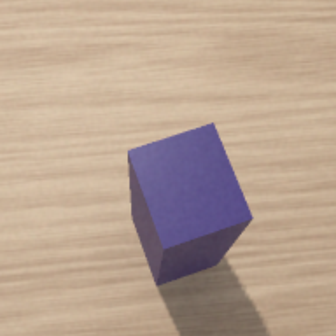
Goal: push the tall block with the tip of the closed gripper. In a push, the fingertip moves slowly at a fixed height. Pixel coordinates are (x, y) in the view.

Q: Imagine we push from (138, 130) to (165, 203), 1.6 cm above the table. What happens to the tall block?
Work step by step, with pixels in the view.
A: In the view, it goes mostly down.
The center of mass is at (180, 218). Projected to the push's height, it's at (176, 232).
The push's line passes through the center of mass.
Pushing down, through the center of mass, slides it with almost no turn.
Answer: It slides along with almost no turn.
